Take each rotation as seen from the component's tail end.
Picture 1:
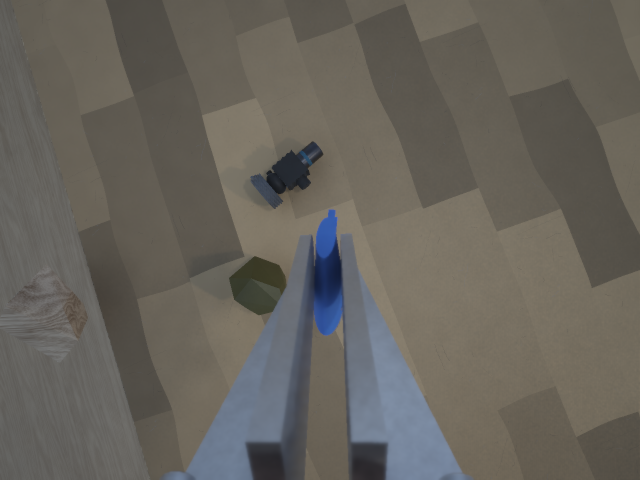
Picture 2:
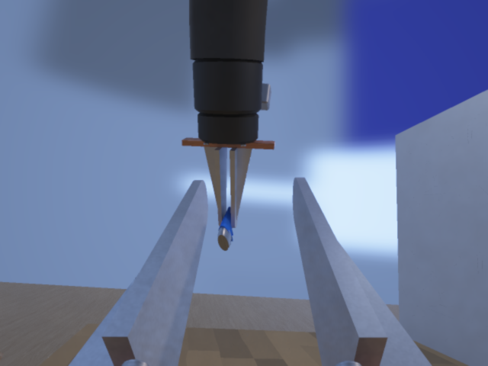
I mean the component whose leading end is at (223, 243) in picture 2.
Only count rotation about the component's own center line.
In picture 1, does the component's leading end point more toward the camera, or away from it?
away
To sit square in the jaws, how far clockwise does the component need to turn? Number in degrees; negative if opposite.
-5
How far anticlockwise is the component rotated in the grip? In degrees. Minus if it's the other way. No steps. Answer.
-5
